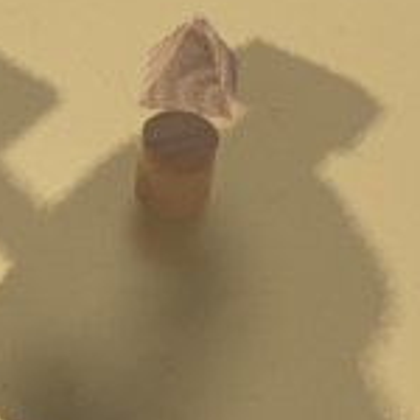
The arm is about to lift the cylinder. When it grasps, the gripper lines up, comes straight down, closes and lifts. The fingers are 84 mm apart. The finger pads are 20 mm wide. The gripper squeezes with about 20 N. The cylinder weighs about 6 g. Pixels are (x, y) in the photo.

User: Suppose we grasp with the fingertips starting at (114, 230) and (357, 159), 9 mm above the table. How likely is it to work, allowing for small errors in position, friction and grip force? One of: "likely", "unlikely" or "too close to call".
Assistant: unlikely
